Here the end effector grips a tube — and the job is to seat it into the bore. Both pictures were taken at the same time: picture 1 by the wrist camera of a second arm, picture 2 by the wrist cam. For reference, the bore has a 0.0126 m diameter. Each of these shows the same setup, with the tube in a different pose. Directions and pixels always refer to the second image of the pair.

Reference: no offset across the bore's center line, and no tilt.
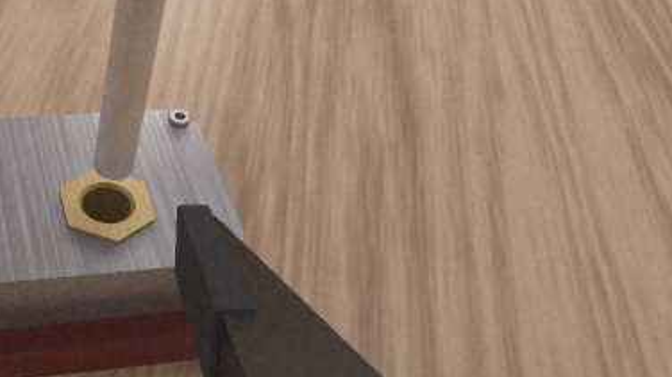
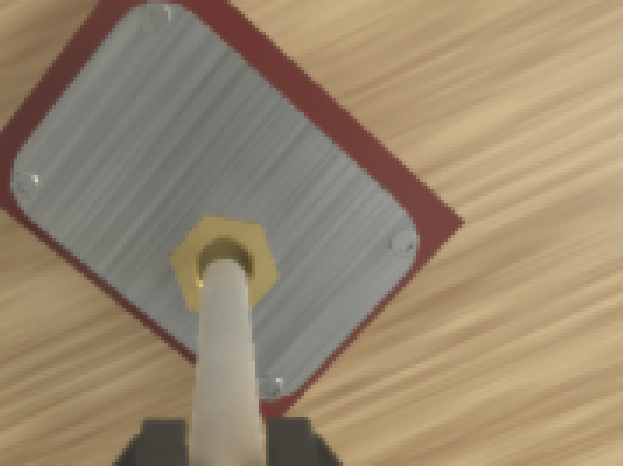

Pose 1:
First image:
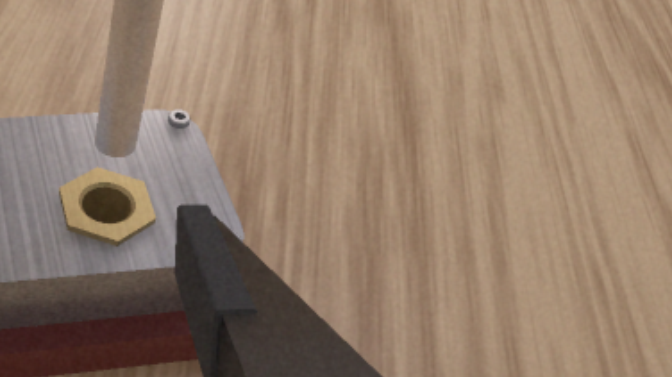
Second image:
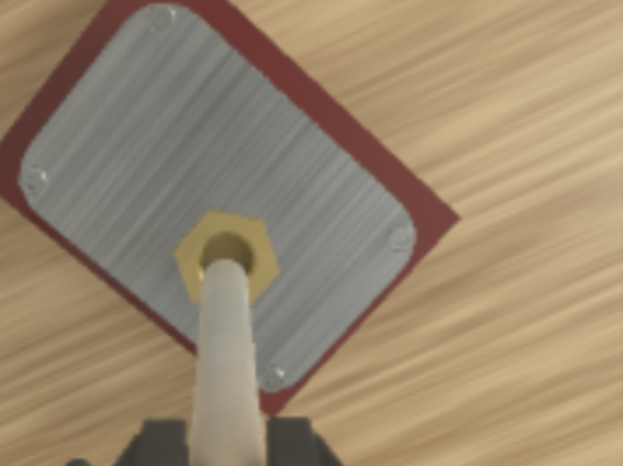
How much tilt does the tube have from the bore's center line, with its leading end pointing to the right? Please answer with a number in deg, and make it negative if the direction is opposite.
0
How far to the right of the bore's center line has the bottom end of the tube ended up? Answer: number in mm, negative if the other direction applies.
-1
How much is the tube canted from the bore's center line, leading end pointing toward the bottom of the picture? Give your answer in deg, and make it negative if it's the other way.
0
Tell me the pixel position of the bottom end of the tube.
(224, 281)
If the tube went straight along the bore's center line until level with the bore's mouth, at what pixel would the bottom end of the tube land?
(224, 261)

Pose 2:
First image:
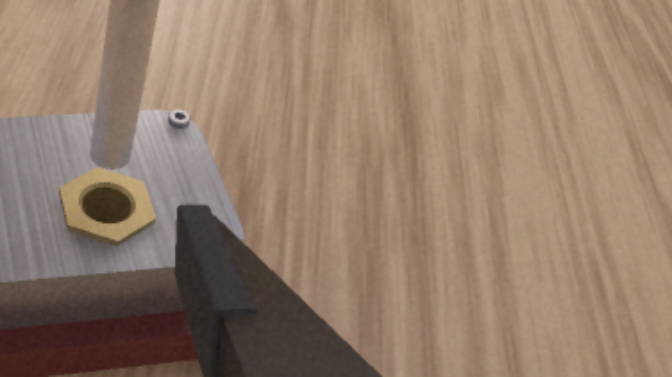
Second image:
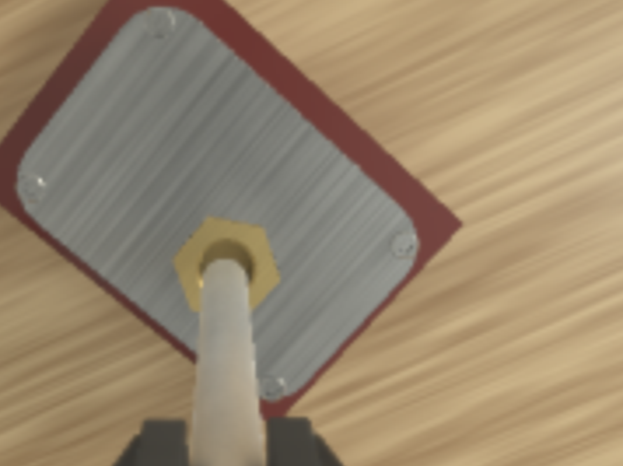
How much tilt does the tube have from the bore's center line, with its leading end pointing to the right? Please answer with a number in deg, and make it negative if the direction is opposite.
0
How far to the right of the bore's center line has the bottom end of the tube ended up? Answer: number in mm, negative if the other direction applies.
0
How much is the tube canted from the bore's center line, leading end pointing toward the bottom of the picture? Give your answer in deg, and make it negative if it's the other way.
0
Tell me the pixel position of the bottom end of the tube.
(224, 280)
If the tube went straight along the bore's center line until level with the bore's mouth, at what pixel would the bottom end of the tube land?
(224, 265)
